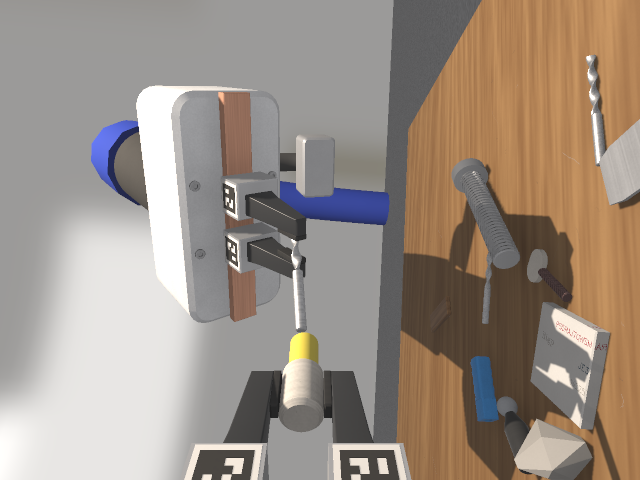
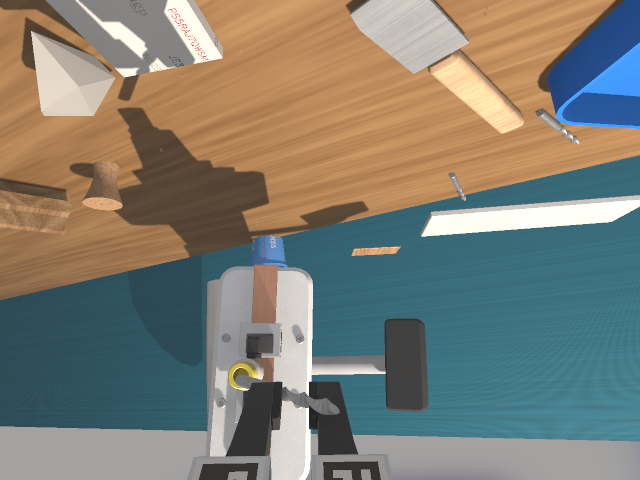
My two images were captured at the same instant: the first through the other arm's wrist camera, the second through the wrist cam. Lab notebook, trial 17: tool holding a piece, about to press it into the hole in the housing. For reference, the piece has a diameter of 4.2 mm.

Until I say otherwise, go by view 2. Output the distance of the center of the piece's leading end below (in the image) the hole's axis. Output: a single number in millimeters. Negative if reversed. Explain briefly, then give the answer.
Leading end at [240, 380], hole at [240, 375]
Gap along the axis ≈ 6.5 mm
Pushed straight in, it lands at [242, 379]
Its miss has a component of 3.6 px toward the bottom of the picture
Scale that way ≈ 2.78 px/mm
Offset = 3.6 / 2.78 = 1.3 mm
=> 1.3
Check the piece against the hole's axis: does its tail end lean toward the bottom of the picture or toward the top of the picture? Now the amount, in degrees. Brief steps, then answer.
Leading end at [240, 380]
50 mm back along its center line: [321, 405]
If it were straight, that would be at [215, 389]
The difference has a component of 18.4 px toward the bottom of the picture
At about 4.06 px/mm, that's 18.4 / 4.06 = 4.5 mm
Its tail end leans asin(4.5 / 50) = 5° that way, so its leading end points toward the top of the picture
=> 5 deg down
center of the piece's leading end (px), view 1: [301, 330]
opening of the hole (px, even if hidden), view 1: [304, 343]
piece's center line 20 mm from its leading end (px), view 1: [298, 282]
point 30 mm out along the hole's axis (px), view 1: [306, 299]
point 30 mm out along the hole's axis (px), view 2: [228, 379]
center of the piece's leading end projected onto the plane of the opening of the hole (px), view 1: [300, 341]
